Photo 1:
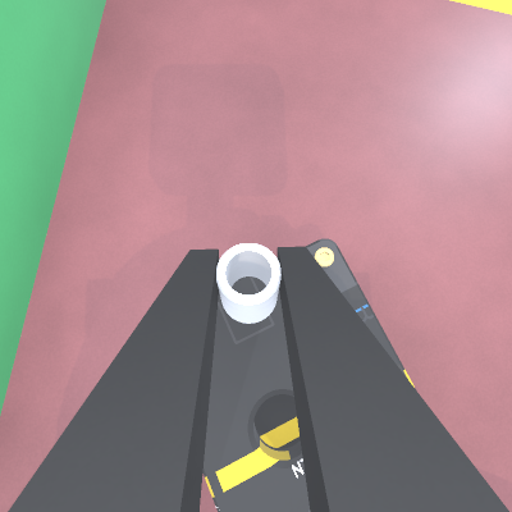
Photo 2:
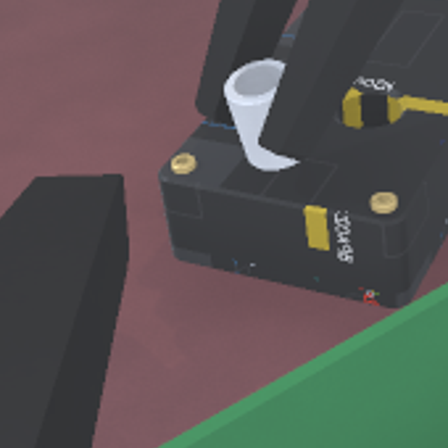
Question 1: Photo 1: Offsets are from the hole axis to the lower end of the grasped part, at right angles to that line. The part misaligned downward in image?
No
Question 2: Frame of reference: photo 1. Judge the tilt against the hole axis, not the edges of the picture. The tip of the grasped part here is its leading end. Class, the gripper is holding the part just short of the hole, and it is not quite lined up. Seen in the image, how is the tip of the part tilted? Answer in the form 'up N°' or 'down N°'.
down 10°
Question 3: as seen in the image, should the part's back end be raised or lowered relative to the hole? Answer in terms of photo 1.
it should be lowered.
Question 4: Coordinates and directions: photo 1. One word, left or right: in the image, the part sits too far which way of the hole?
left
